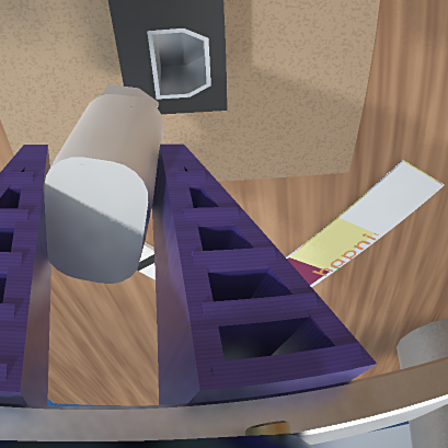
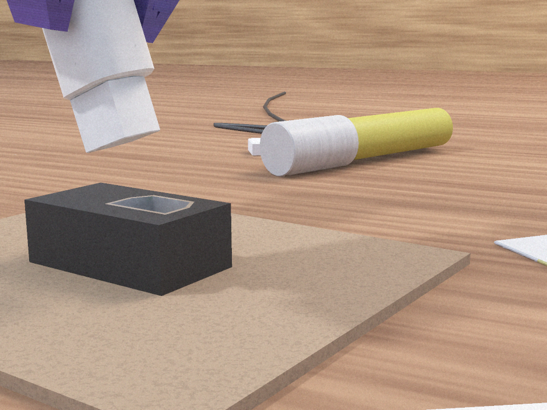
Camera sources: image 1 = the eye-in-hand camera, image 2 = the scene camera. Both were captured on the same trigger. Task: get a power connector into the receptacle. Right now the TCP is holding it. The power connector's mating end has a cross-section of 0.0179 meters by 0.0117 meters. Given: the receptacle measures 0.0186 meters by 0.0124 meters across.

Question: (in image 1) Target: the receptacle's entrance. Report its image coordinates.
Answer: (180, 64)
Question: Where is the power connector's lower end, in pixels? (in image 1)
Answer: (130, 124)
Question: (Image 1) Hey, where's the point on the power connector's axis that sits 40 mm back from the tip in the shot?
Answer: (94, 221)
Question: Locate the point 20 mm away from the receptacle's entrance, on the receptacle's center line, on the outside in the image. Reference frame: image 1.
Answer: (182, 116)
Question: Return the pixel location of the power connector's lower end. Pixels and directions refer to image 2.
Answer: (126, 141)
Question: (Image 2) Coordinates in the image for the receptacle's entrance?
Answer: (154, 203)
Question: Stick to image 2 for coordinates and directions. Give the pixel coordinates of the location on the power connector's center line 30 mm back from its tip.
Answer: (88, 17)
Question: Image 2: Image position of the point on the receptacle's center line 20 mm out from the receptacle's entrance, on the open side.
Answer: (151, 125)
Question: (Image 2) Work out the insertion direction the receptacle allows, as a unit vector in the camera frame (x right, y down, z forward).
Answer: [0.00, 0.97, 0.23]
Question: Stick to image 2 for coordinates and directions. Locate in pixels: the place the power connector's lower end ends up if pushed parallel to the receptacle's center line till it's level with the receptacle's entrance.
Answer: (129, 214)
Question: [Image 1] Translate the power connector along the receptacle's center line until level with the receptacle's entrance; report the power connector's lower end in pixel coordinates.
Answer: (135, 78)
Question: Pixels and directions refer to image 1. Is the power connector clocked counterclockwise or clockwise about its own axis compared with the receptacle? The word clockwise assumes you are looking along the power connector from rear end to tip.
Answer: clockwise
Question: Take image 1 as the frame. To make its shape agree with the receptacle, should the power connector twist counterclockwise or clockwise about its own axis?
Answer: counterclockwise
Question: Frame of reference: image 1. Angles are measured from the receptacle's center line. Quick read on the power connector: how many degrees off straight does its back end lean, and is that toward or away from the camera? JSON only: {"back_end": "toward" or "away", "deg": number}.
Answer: {"back_end": "toward", "deg": 18}
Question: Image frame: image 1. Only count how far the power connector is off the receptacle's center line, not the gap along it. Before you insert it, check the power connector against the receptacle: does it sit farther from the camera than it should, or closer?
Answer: Farther
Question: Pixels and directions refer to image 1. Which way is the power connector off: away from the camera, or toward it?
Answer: away
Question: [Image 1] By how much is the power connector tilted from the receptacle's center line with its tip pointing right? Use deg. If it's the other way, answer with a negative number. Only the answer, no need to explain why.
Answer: 4
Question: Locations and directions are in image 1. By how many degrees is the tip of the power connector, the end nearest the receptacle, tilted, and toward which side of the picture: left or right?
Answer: 4° to the right
